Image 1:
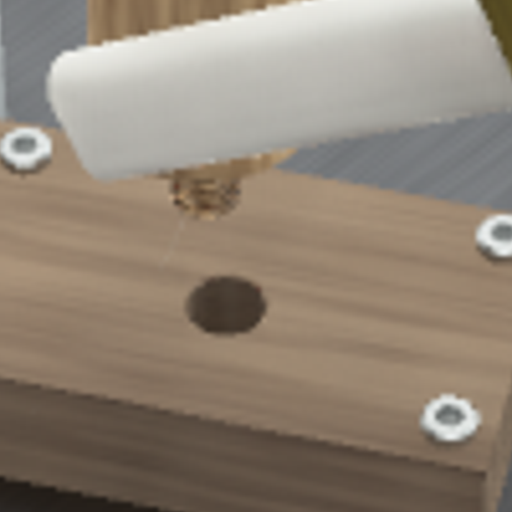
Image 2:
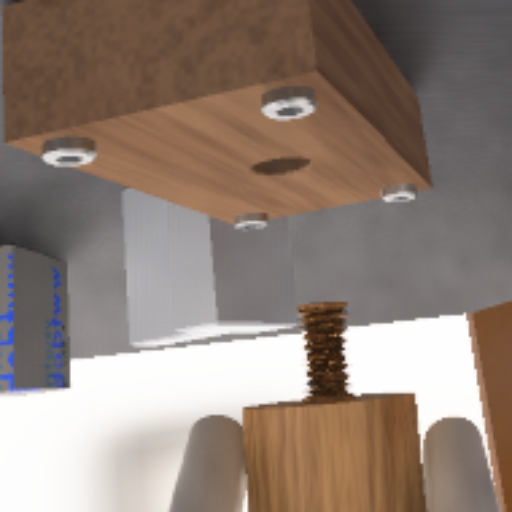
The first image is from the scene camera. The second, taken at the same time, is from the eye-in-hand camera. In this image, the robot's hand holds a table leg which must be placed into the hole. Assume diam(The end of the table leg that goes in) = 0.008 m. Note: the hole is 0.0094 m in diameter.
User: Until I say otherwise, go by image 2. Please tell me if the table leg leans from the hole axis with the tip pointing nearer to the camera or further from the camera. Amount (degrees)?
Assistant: Nearer, 1.6 degrees

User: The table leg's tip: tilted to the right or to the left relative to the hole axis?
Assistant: Right

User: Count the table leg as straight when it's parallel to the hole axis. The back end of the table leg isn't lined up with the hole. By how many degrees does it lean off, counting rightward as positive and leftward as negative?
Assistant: -2.4°
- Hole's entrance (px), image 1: (226, 304)
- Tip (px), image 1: (205, 196)
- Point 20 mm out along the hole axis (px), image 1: (224, 186)
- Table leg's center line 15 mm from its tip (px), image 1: (203, 96)
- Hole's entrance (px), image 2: (281, 166)
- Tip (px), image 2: (321, 304)
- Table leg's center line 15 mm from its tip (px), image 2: (330, 409)
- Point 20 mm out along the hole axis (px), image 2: (295, 295)
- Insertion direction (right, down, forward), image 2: [-0.13, -0.95, 0.29]
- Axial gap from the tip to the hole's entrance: 21.8 mm
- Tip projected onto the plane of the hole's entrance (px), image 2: (305, 164)
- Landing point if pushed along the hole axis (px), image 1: (209, 324)

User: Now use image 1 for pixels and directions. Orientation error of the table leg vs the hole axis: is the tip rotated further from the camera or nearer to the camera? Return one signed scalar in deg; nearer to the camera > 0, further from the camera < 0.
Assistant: 2.8

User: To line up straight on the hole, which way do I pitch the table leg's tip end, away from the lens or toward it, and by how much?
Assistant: Away from the lens, 2.8°

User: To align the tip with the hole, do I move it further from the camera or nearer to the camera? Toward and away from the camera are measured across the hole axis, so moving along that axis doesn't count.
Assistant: Further

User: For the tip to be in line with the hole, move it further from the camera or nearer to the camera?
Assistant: Further
